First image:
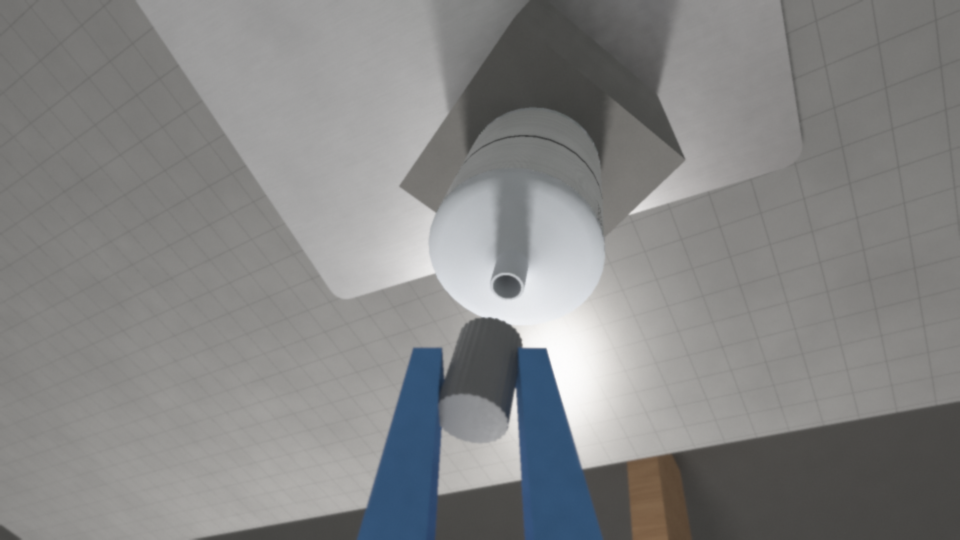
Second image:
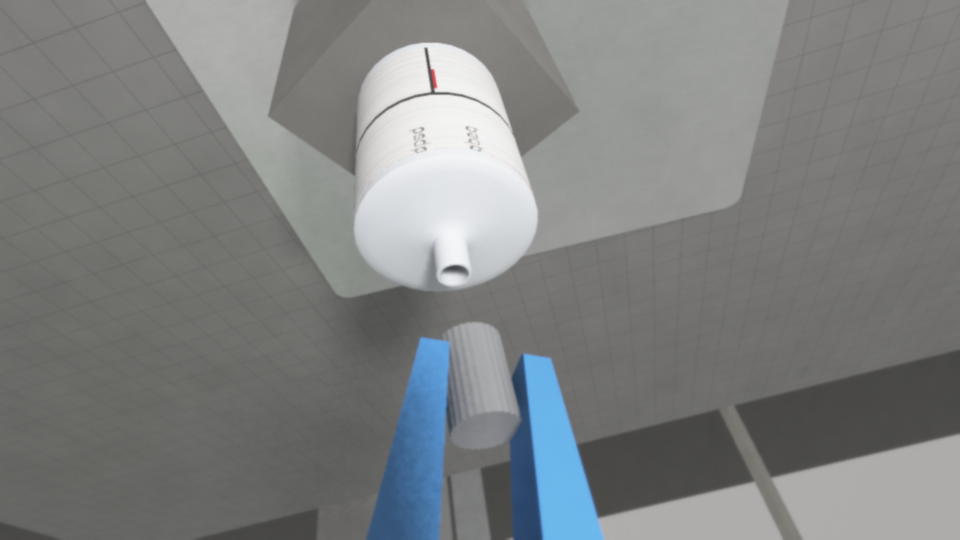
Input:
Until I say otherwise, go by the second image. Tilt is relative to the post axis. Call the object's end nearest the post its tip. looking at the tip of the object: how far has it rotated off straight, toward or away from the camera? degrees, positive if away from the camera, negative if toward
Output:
+3°
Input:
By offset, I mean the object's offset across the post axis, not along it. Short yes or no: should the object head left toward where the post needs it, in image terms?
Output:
Yes
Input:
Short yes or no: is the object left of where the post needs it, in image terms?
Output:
No
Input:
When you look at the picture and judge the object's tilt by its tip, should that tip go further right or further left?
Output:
The tip should go further right.
